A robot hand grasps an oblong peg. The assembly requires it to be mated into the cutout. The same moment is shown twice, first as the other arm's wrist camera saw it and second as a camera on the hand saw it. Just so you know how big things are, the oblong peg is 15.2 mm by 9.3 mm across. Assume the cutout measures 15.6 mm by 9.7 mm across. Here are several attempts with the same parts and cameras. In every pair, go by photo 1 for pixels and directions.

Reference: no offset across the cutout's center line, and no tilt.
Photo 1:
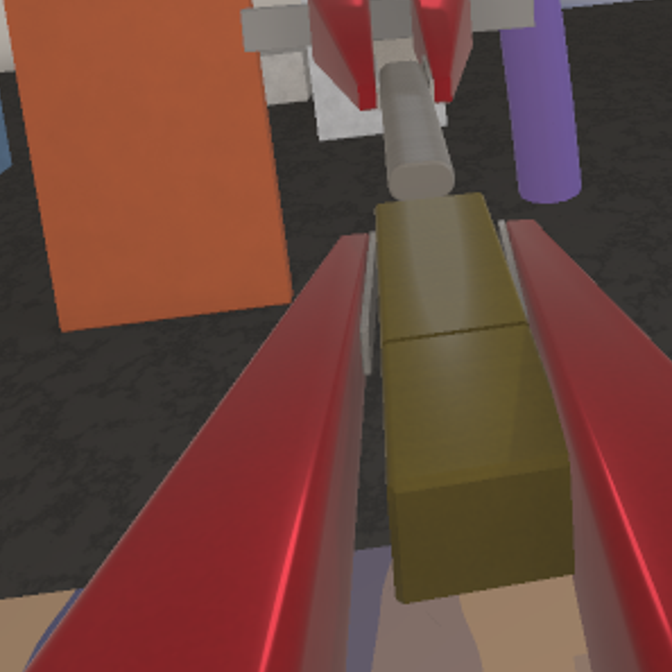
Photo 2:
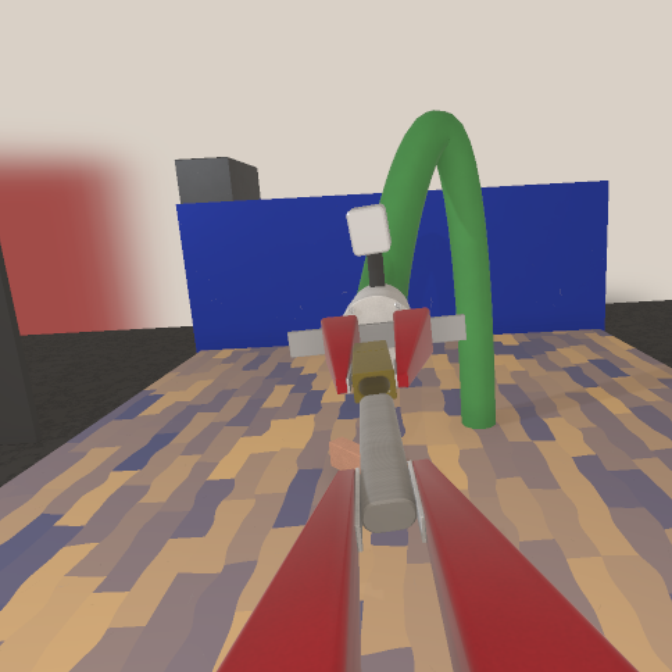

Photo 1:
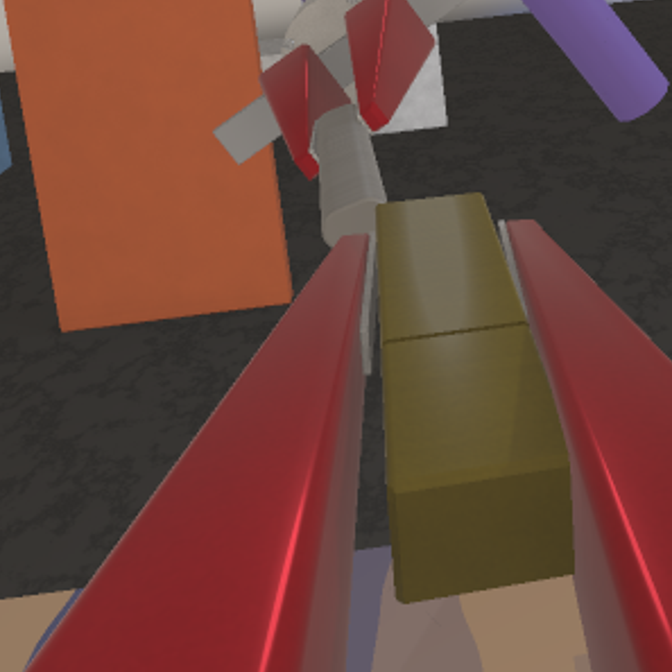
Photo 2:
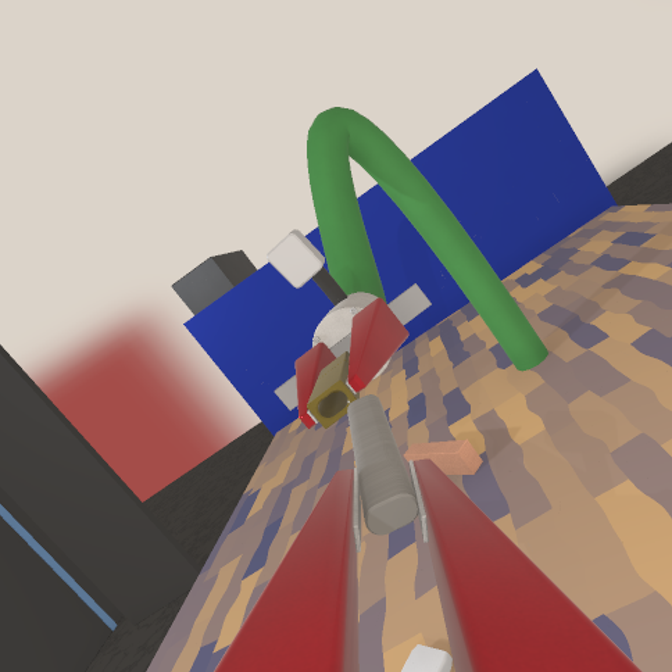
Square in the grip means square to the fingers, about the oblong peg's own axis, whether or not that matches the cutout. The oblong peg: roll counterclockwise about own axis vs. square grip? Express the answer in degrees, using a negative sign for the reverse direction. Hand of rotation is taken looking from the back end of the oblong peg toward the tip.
16.1
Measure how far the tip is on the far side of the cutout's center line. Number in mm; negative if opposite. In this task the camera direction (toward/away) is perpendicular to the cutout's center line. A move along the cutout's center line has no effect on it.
5.2
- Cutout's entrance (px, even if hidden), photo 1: x=431, y=234
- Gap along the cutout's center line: 18.7 mm

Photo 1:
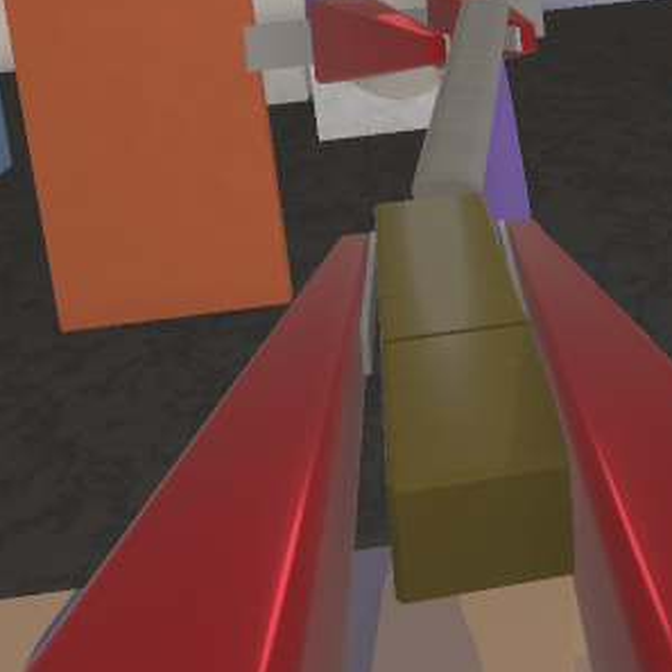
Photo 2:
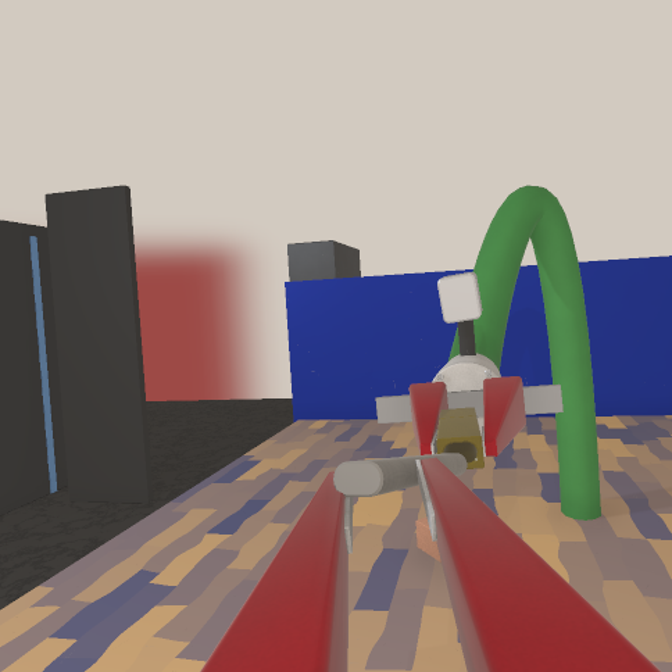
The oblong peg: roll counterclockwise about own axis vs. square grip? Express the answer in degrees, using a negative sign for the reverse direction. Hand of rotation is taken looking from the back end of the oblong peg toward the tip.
-5.9
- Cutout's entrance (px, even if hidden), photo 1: x=431, y=234
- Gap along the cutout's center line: 16.1 mm

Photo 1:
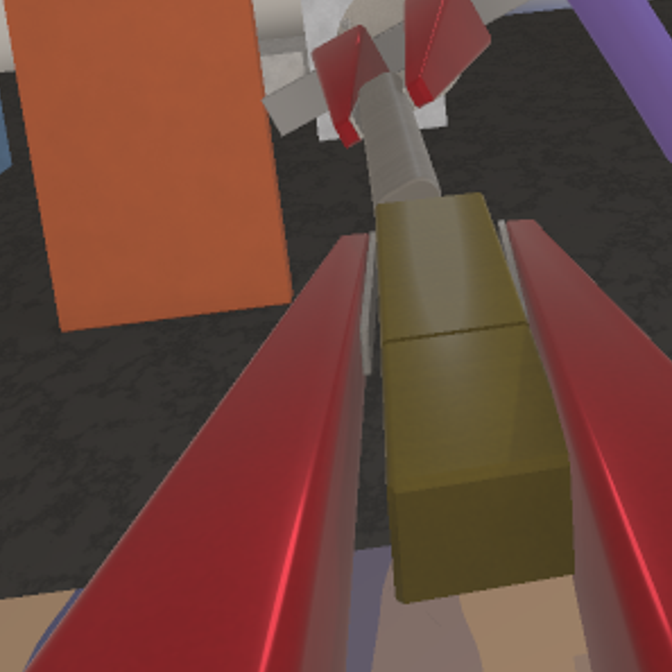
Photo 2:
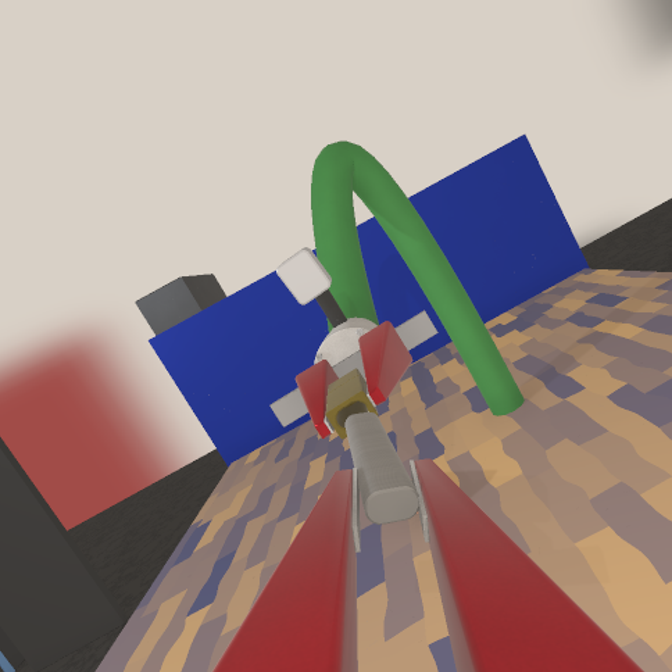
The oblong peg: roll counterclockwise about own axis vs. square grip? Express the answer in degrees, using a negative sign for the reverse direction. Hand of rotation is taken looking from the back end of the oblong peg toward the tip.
0.2
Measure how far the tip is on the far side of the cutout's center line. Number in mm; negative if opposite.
1.1
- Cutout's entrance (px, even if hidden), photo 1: x=431, y=234
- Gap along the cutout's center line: 16.5 mm

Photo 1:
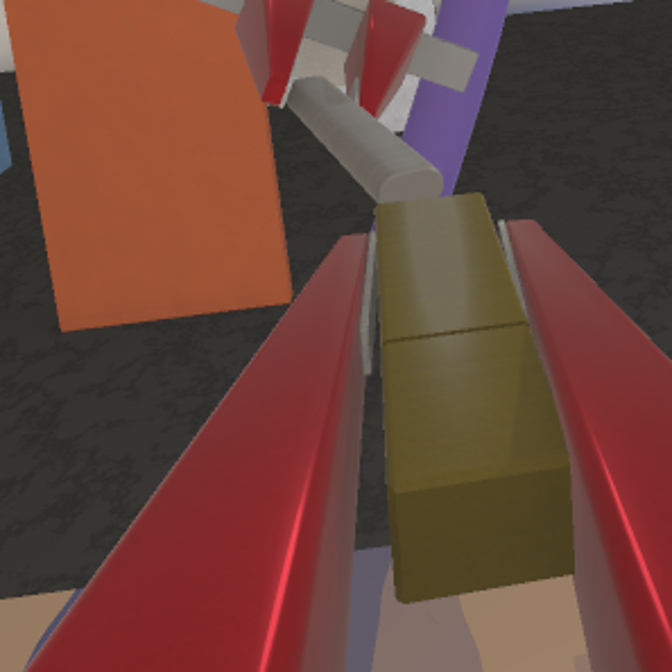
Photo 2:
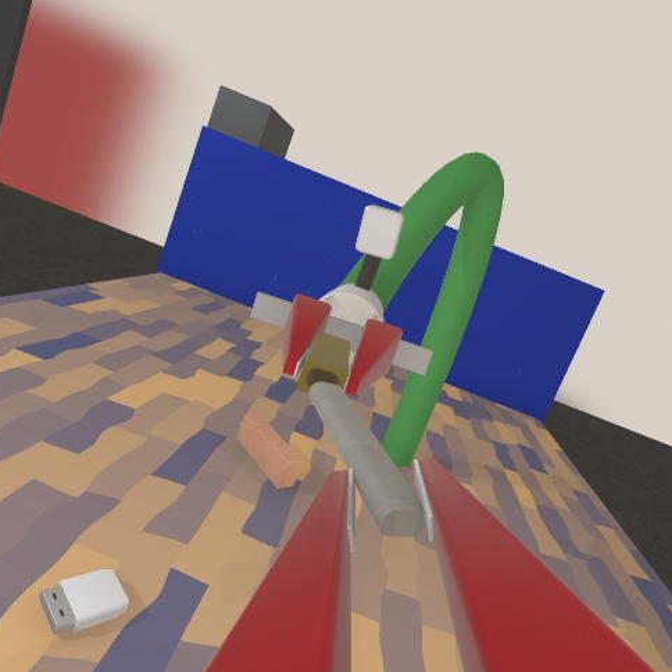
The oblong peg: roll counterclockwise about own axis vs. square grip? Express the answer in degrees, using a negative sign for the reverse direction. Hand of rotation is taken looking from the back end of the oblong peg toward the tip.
-26.8
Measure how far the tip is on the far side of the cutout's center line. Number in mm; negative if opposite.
-1.5
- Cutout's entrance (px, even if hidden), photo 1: x=431, y=234
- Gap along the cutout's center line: 17.8 mm

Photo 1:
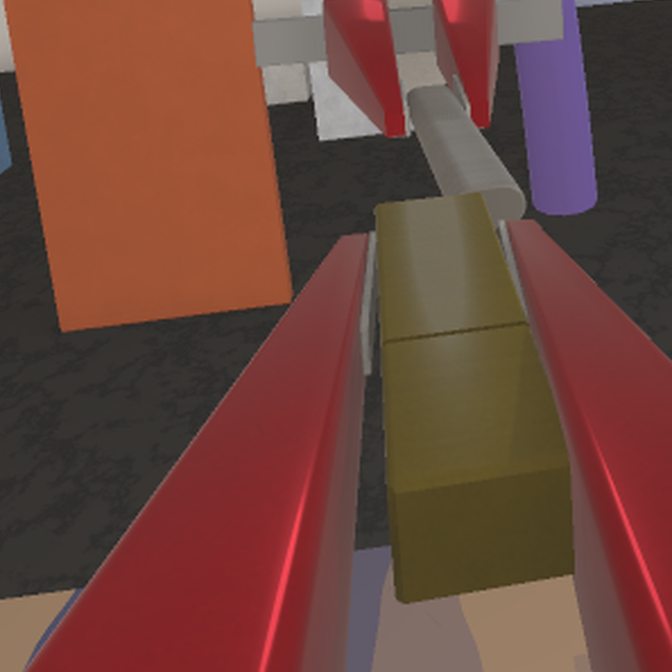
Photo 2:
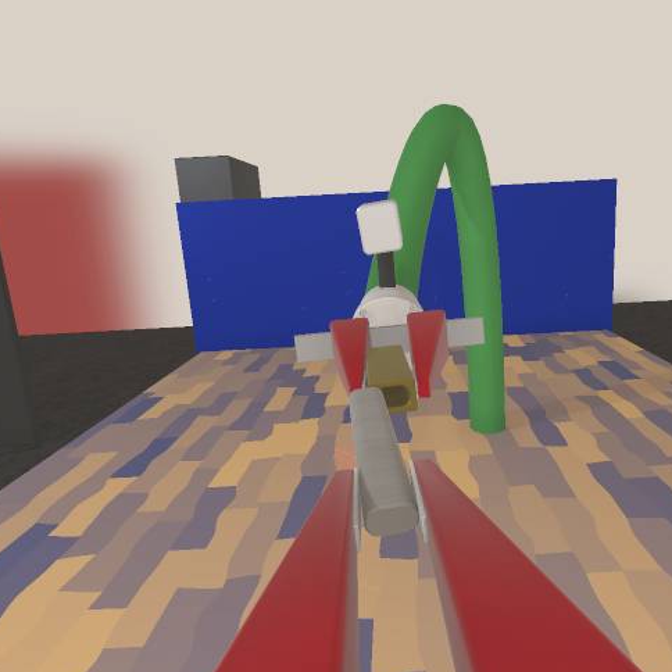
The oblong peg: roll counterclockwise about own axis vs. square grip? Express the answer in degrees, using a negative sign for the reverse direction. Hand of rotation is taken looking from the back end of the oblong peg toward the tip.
-0.1
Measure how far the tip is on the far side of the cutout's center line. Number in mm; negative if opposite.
-0.2
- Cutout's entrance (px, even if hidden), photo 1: x=431, y=234
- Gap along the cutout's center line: 2.5 mm
